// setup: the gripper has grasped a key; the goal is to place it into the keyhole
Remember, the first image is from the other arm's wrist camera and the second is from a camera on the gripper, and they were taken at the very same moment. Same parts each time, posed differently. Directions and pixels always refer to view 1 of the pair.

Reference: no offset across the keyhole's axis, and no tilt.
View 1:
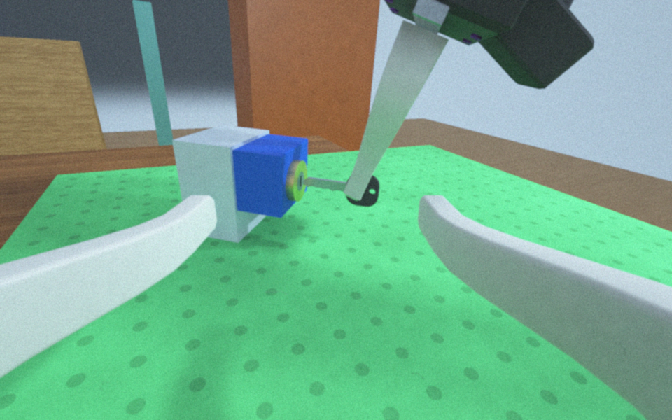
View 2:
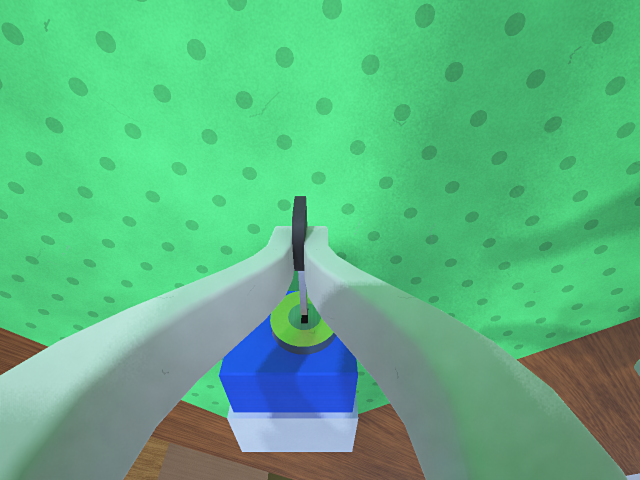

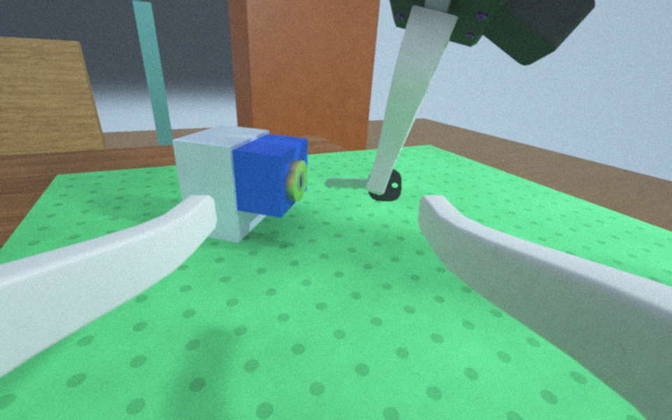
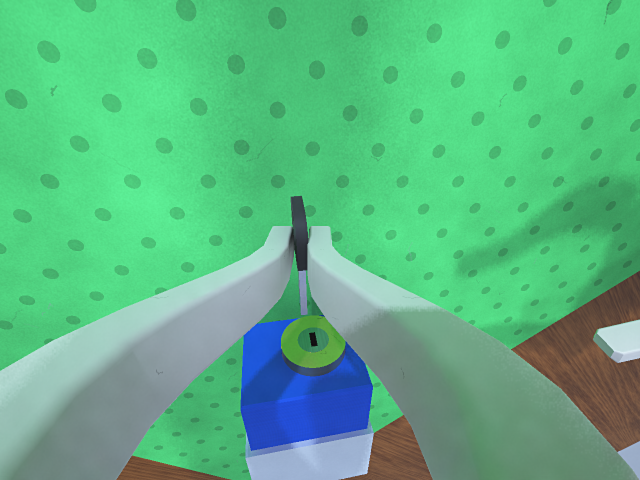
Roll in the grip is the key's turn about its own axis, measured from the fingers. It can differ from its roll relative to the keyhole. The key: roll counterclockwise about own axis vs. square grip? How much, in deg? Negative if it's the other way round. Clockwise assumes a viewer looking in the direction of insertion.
9

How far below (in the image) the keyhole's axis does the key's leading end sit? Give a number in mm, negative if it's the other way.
-0.7
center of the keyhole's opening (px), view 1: (300, 181)

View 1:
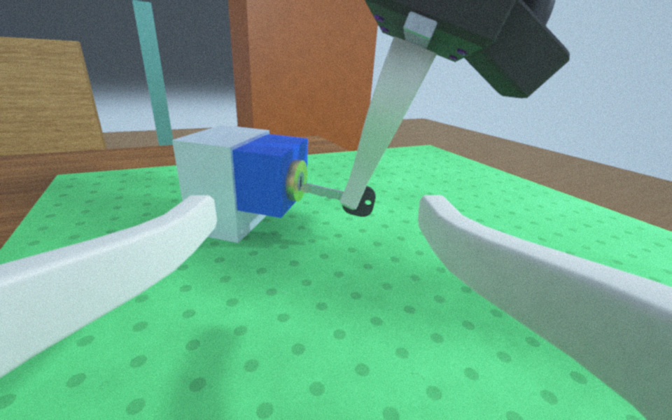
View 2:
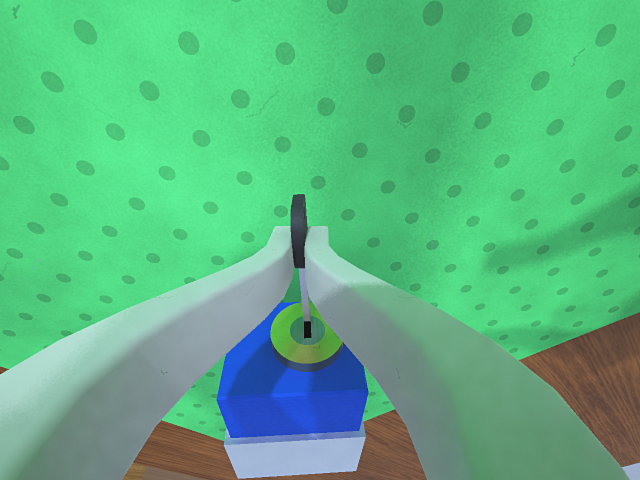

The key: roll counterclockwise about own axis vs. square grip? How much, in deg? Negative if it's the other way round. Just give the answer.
0

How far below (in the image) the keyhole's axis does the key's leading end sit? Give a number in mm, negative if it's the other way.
4.0
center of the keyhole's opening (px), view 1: (300, 181)
